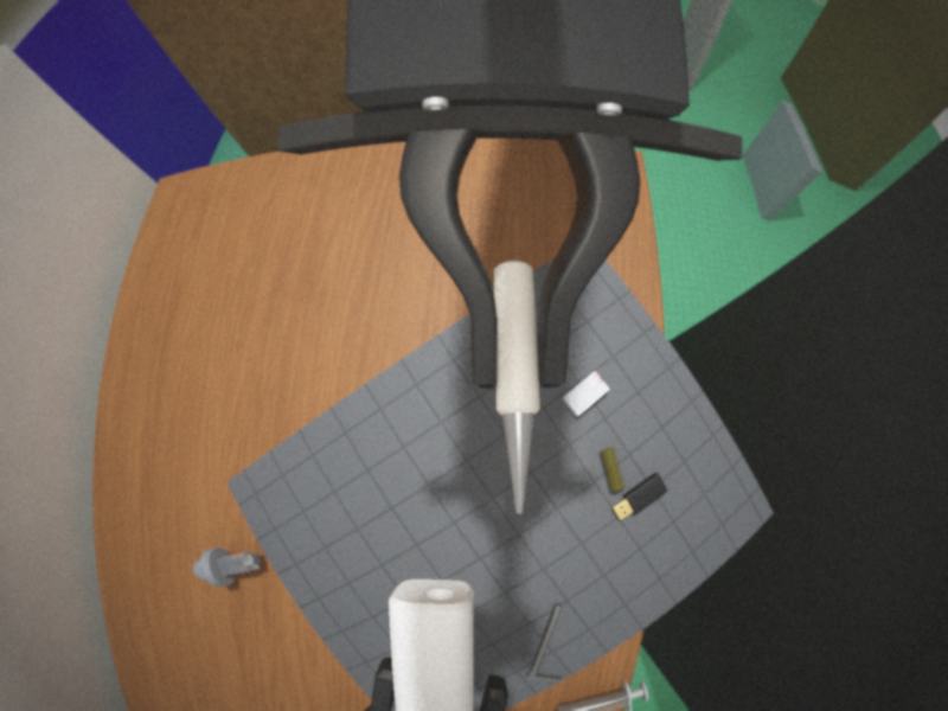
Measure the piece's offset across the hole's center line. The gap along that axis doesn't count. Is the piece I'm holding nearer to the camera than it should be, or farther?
It's nearer than it should be.
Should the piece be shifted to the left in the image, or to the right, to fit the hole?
It should be shifted to the left.
